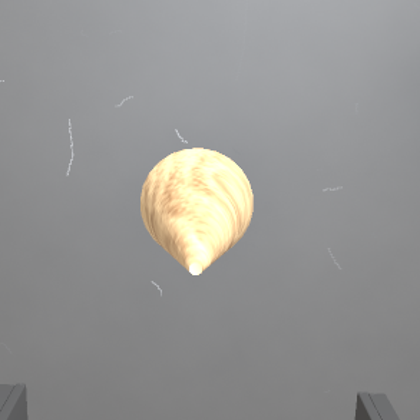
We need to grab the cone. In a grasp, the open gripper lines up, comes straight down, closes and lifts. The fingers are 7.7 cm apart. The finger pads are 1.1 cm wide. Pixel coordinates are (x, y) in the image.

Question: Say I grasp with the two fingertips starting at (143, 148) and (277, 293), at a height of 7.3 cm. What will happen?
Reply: It slips out as the fingers close.
